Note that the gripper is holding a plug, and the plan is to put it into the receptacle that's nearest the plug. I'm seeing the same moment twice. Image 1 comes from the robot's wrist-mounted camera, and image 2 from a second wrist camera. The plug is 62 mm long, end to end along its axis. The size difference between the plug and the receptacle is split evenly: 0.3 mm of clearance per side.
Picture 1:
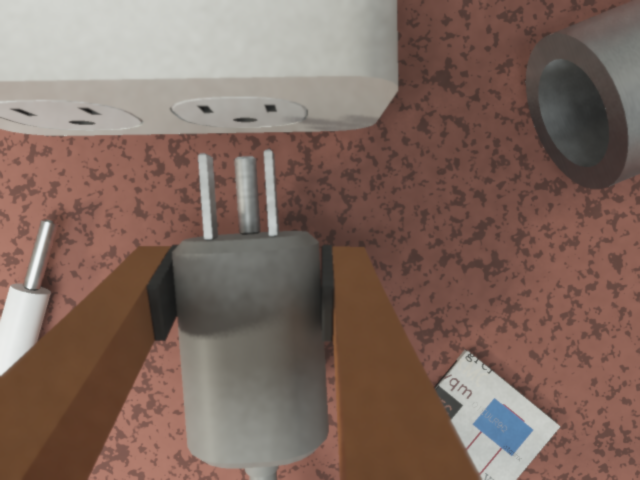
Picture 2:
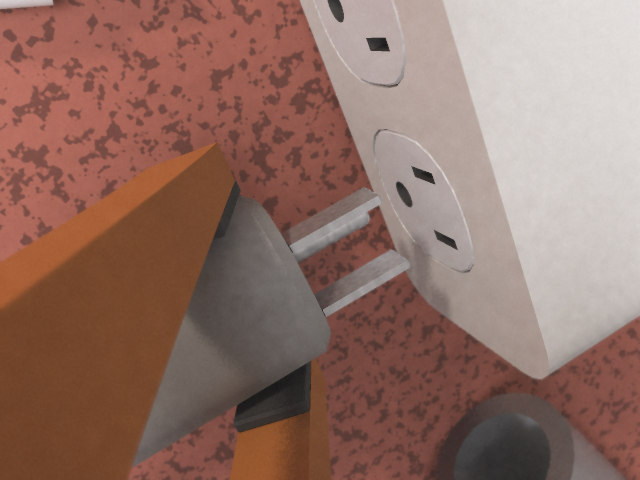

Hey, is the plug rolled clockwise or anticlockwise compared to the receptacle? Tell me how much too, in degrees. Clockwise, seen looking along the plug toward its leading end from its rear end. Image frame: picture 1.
1 deg anticlockwise
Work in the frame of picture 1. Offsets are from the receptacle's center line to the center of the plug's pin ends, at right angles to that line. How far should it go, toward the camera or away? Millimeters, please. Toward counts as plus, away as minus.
+1 mm
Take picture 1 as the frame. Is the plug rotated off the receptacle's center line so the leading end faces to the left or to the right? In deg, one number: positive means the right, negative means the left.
-2
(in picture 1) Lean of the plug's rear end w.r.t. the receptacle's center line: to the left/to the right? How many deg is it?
2 deg right
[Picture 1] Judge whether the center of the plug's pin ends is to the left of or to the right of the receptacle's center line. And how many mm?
0 mm
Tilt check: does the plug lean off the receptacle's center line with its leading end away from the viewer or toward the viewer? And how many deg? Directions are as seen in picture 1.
2 deg toward
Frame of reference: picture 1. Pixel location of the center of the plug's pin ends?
(241, 155)
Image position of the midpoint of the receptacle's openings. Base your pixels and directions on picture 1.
(241, 114)
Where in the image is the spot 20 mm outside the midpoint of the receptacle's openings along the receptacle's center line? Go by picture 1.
(244, 211)
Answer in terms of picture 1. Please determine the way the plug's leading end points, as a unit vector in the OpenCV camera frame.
[-0.05, -1.00, -0.08]
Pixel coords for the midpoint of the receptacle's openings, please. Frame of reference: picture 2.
(419, 201)
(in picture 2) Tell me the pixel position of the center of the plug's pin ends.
(376, 218)
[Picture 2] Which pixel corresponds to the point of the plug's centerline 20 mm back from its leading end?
(276, 275)
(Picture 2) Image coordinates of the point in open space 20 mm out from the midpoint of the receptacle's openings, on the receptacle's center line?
(322, 255)
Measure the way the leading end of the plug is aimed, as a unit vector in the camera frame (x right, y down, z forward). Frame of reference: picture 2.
[0.86, -0.49, 0.15]
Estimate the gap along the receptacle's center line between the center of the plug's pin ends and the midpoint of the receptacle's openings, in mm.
8
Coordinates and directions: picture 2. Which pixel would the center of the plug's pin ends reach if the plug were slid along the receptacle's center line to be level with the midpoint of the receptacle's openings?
(415, 197)
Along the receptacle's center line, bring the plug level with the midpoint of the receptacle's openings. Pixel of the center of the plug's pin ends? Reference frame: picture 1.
(240, 115)
